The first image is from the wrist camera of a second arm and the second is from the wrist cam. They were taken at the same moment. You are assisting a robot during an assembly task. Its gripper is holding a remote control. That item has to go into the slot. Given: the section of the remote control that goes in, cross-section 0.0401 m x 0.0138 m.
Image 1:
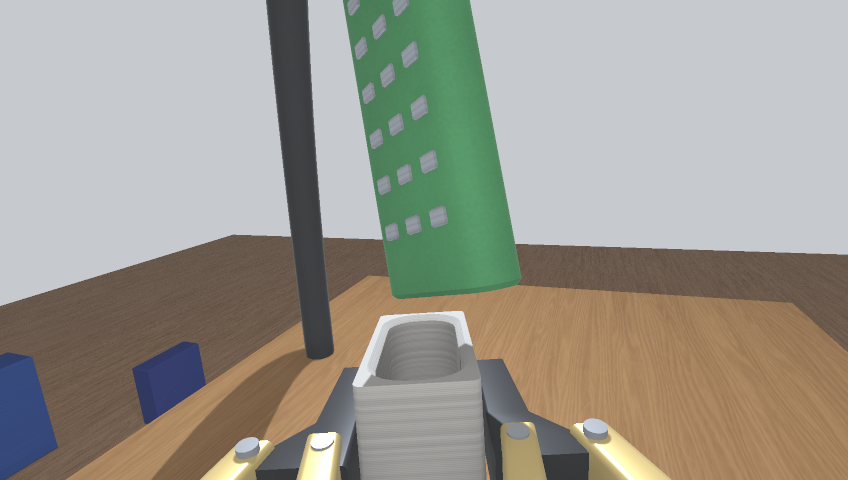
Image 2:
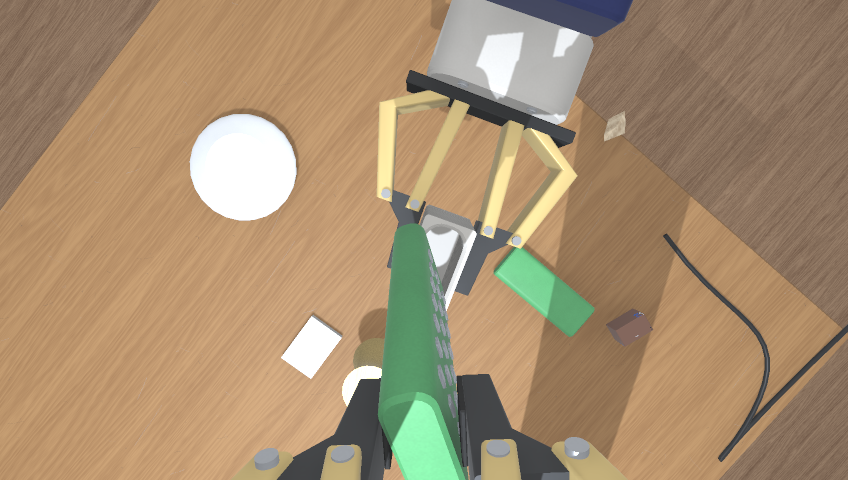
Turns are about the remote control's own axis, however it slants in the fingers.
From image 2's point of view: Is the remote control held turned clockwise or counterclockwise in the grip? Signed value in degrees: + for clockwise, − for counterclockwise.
-13
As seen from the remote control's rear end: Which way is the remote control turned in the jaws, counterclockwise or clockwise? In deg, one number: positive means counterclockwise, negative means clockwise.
13
